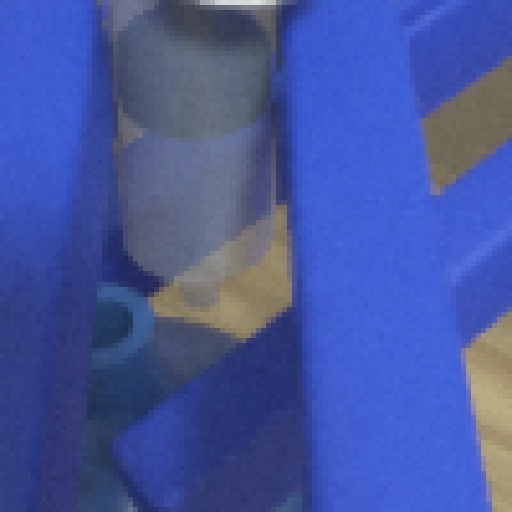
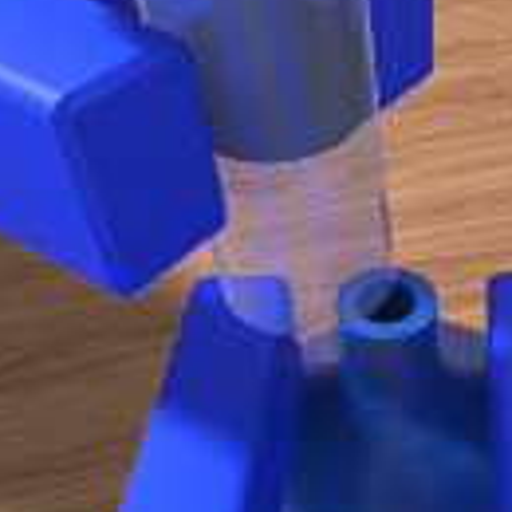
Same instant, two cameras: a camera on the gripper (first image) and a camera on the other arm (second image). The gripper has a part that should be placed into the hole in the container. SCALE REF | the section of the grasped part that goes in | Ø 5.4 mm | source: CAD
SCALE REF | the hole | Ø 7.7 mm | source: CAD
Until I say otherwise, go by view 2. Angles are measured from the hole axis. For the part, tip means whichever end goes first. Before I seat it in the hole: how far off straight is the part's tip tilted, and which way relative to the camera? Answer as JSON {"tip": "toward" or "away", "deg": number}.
{"tip": "away", "deg": 2}
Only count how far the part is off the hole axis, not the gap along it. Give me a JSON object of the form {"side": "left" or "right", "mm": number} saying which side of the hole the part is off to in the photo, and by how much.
{"side": "left", "mm": 7.6}
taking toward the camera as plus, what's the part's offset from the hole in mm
+9.4 mm
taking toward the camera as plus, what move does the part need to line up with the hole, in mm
-9.4 mm
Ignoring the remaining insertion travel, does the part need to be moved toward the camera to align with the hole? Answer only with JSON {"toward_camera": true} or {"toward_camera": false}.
{"toward_camera": false}
